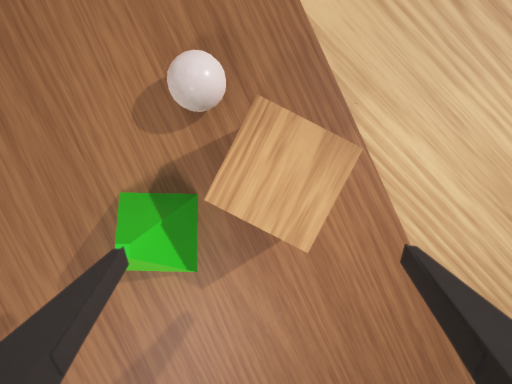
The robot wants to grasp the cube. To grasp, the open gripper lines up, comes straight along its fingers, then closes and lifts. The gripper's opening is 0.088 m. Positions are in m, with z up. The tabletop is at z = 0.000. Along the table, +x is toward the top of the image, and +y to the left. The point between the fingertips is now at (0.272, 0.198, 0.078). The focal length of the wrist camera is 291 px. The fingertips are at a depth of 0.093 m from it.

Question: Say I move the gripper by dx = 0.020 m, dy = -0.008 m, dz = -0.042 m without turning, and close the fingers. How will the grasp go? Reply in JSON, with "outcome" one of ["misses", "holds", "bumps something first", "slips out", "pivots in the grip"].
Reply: {"outcome": "holds"}

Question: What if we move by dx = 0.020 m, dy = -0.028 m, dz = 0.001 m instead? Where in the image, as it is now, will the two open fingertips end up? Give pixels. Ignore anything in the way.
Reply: (213, 193) and (498, 189)

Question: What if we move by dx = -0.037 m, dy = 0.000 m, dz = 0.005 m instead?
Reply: (121, 377) and (406, 377)
